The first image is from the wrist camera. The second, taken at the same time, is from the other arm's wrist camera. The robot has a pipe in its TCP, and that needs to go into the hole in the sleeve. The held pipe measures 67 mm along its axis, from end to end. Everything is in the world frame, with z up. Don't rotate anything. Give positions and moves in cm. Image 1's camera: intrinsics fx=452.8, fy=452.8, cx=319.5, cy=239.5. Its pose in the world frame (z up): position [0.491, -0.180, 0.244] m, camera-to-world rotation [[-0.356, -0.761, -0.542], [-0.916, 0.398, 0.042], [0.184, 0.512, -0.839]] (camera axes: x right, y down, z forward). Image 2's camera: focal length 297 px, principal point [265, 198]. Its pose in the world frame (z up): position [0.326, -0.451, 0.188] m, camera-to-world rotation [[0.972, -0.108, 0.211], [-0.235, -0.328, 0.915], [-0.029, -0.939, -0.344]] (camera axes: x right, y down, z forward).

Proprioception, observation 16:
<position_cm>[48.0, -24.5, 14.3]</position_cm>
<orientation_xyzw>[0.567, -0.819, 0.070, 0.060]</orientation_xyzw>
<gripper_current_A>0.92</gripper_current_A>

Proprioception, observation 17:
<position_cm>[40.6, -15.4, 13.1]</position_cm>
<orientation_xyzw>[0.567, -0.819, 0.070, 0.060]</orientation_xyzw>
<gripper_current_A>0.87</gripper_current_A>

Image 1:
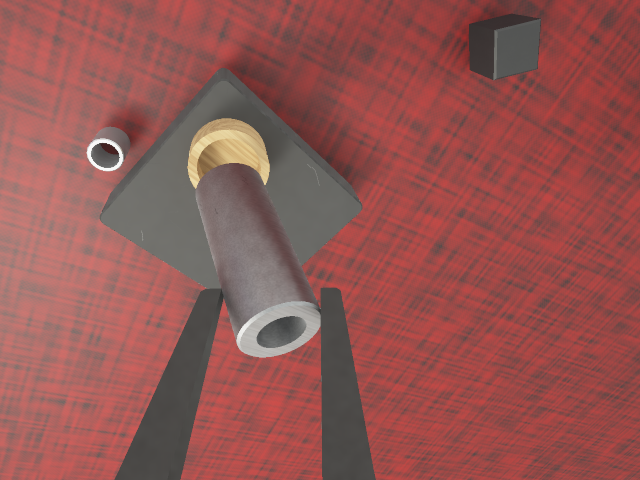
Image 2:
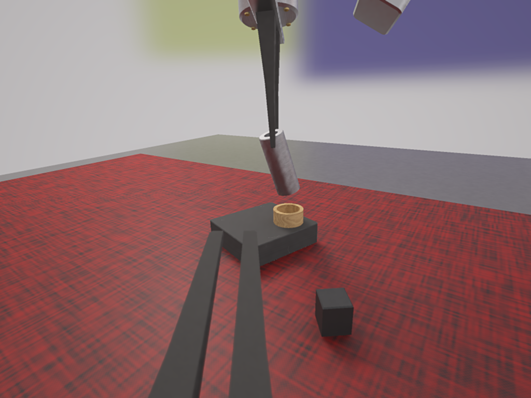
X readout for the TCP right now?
40.6
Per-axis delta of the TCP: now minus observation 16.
[-7.4, 9.1, -1.2]
